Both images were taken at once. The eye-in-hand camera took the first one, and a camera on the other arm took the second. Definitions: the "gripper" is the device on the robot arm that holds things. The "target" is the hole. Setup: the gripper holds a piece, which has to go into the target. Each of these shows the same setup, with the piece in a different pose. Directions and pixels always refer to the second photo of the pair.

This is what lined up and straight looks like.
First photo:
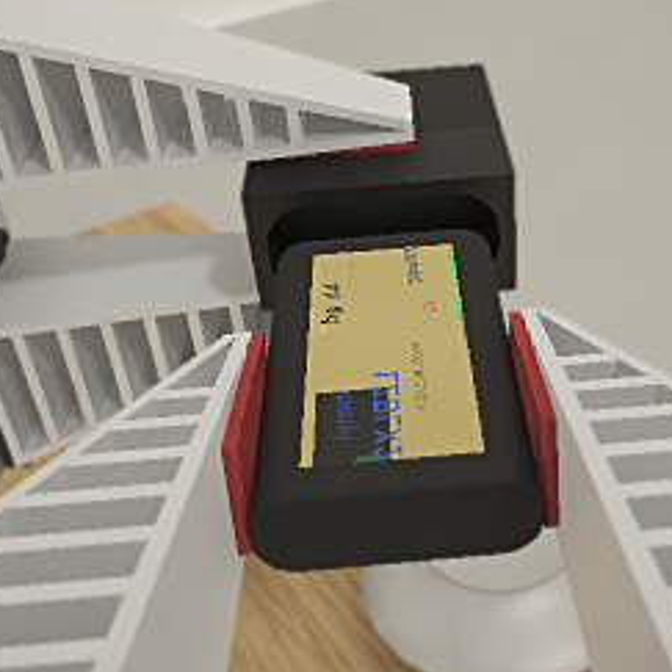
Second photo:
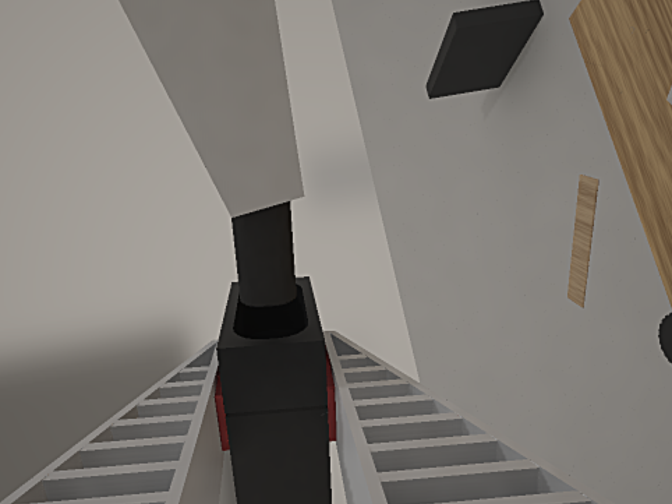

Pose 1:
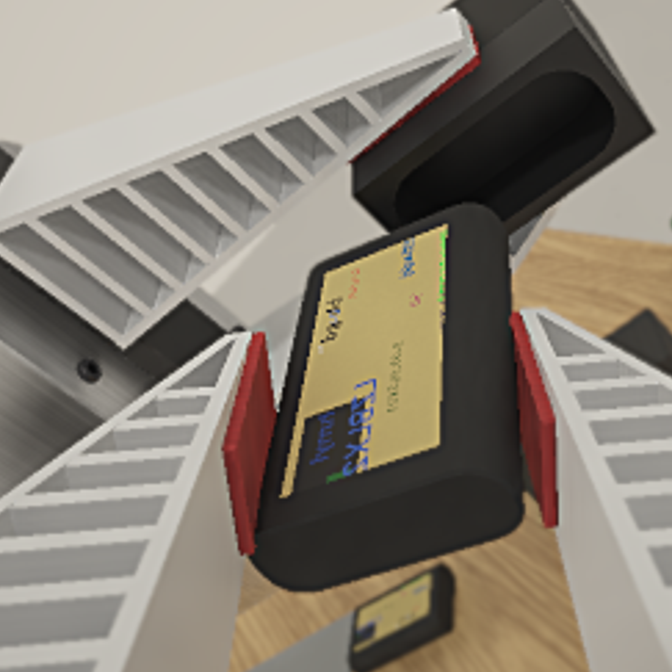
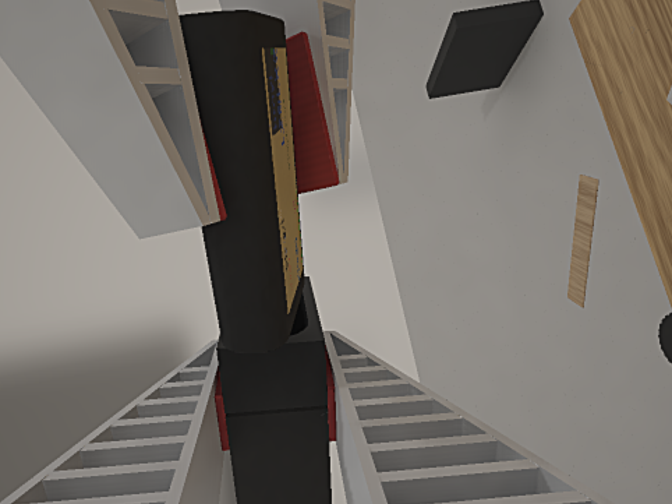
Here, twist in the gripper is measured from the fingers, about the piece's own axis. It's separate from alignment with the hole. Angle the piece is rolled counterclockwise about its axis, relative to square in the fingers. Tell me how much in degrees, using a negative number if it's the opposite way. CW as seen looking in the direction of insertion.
+24.5

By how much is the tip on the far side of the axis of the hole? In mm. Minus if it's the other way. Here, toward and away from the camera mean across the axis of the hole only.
-22.2

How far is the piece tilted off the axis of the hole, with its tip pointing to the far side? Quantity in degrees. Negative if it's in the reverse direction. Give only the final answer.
+6.2

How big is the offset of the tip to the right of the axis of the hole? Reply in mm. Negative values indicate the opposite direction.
-0.8

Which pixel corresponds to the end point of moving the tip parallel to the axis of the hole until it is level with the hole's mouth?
(270, 341)

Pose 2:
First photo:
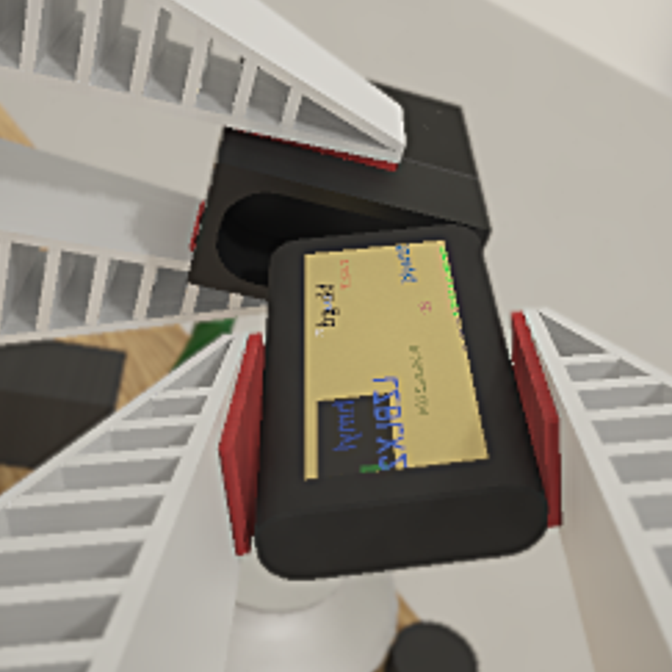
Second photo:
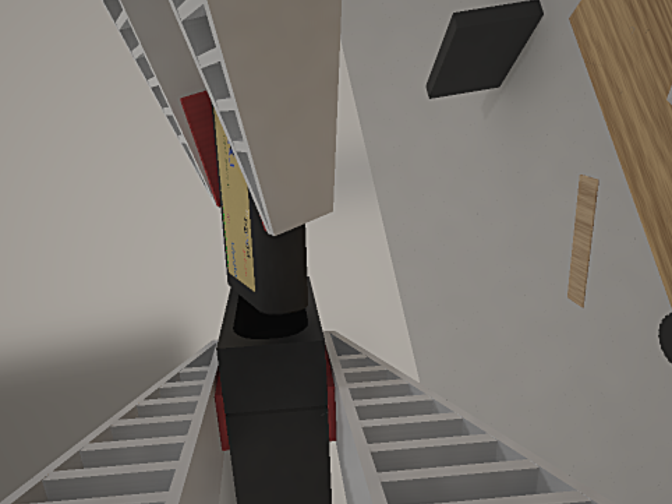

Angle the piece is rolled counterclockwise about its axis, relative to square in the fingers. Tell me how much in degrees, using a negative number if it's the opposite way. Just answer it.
0.0

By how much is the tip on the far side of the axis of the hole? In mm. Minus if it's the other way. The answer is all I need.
+6.4

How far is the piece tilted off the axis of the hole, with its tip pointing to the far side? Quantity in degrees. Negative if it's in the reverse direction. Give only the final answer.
-2.0

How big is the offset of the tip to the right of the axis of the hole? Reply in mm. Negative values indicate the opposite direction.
-1.2

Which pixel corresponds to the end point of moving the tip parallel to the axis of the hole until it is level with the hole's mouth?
(265, 298)

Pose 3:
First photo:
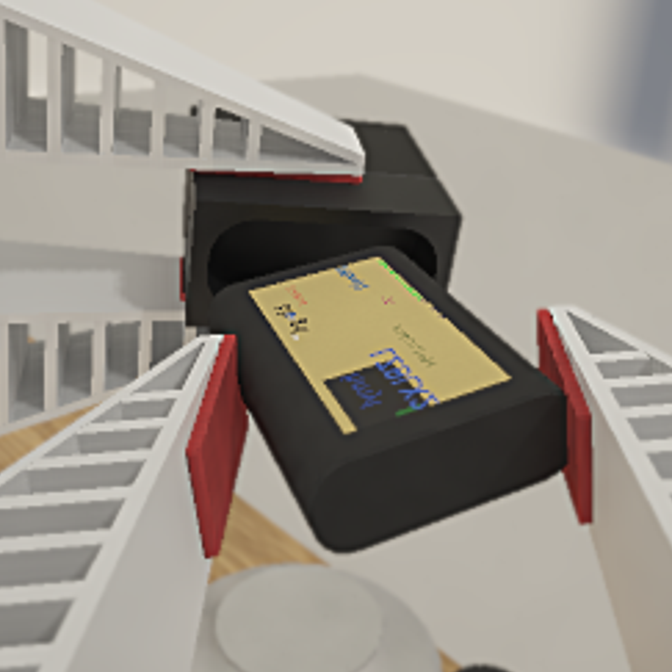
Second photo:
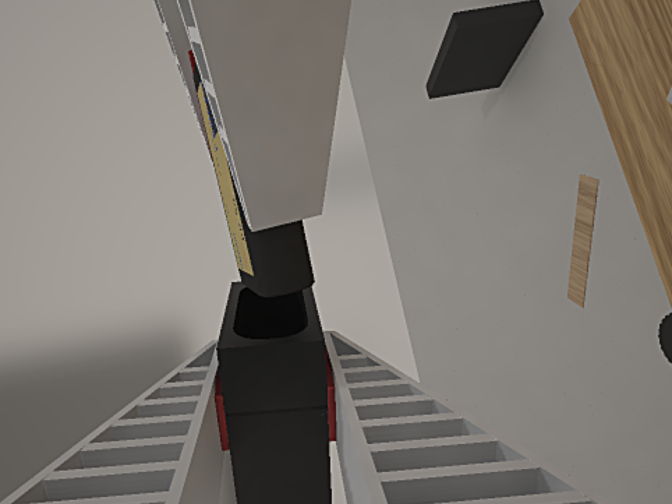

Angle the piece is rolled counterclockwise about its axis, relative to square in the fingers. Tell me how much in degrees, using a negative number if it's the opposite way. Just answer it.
+2.0

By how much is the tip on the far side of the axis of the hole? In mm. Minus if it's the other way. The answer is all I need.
-3.2

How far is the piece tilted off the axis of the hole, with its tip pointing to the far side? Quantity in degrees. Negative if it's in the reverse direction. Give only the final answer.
-9.7

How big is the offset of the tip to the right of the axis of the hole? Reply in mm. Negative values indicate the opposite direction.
+1.7

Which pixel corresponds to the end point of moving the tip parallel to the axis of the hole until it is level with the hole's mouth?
(277, 310)

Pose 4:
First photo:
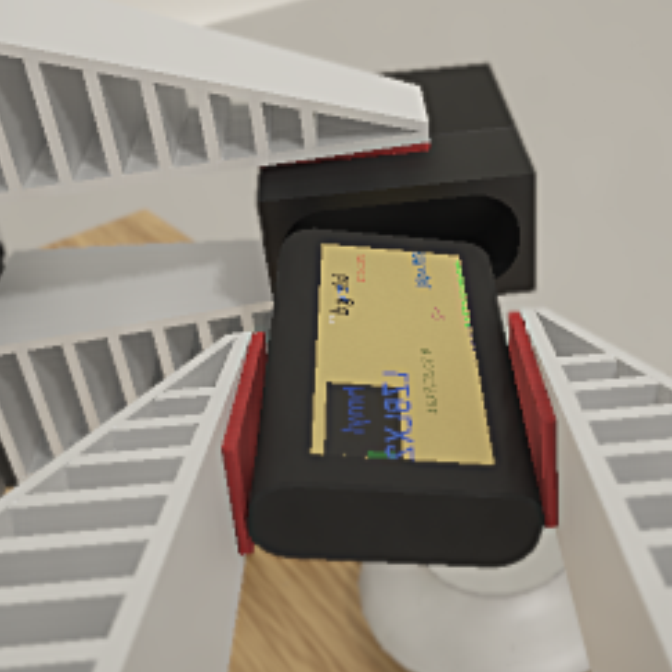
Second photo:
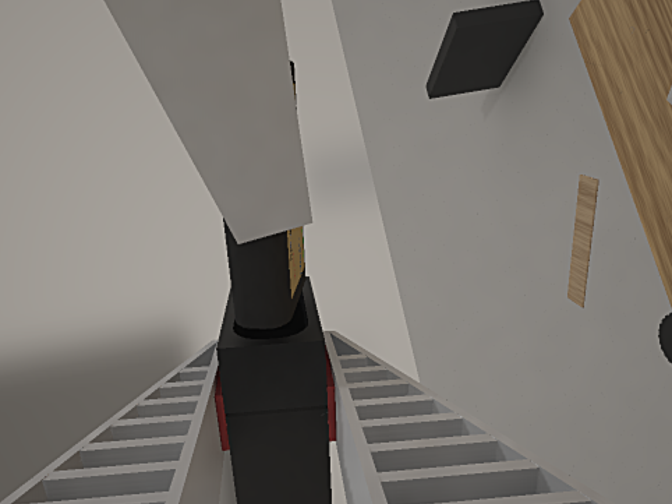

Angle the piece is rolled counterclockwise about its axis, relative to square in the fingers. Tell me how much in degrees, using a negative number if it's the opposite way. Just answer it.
-11.7

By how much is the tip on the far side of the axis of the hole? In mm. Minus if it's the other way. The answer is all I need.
-3.4

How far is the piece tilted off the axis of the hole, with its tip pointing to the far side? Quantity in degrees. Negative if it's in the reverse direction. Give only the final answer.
+2.5

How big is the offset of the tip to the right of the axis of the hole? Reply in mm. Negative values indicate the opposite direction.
+1.0

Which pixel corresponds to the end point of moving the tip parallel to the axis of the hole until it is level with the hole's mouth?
(274, 310)
